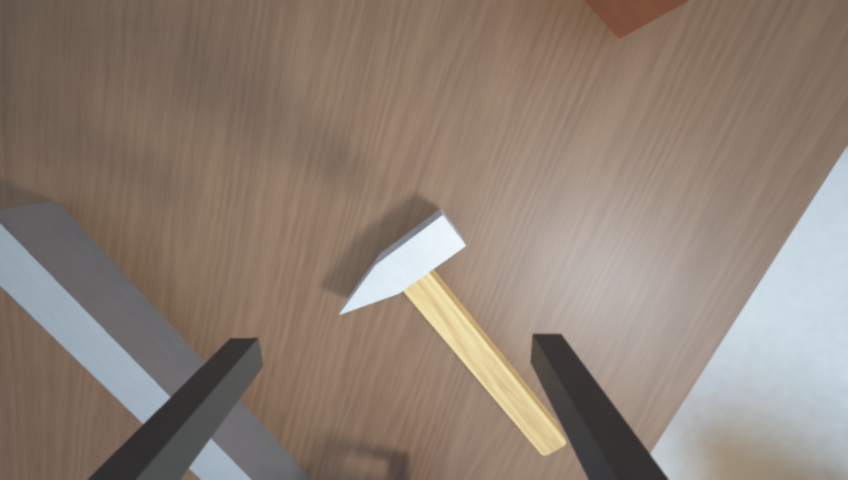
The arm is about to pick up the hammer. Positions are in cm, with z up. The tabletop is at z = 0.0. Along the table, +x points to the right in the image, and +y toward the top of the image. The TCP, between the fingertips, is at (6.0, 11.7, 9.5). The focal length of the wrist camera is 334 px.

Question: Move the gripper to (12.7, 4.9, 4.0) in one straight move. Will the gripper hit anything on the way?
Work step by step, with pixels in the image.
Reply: Path of the gripper's tip: (396, 346) to (528, 397)
Height above the table: 9.5 cm to 4.0 cm
Nothing is in the way.
Answer: No.

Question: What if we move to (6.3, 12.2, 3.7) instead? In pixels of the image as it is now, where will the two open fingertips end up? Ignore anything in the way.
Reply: (320, 271) and (499, 268)

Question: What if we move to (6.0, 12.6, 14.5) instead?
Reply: (133, 458) and (616, 451)

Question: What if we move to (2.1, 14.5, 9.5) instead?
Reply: (125, 268) and (411, 264)

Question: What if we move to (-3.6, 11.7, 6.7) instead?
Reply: (63, 309) and (276, 306)

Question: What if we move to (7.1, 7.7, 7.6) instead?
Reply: (322, 403) and (533, 400)

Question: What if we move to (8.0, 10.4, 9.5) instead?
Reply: (324, 380) and (582, 377)

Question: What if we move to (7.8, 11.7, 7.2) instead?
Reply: (334, 314) and (556, 311)

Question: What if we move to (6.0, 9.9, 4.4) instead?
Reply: (315, 319) and (494, 316)
